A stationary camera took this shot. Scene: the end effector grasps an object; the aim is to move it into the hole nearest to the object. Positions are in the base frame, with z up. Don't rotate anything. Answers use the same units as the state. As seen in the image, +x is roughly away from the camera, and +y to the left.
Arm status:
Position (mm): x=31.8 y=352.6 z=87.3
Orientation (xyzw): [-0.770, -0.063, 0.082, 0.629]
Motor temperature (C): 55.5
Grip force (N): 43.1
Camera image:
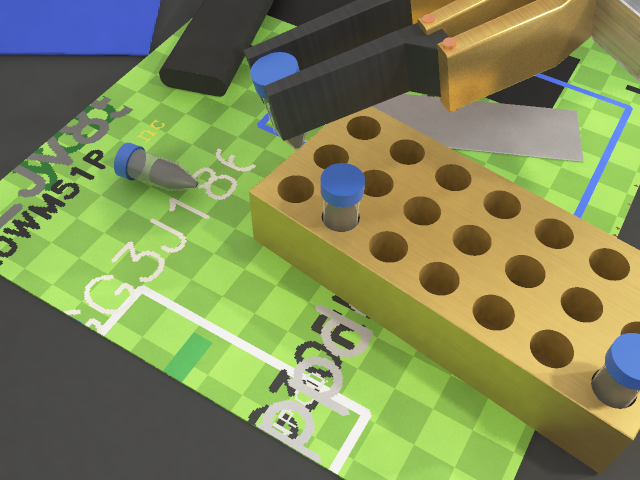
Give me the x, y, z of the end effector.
x=31.8 y=352.6 z=87.3
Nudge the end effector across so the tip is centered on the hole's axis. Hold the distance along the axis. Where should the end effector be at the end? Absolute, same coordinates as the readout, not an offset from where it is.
x=30.6 y=354.1 z=87.3
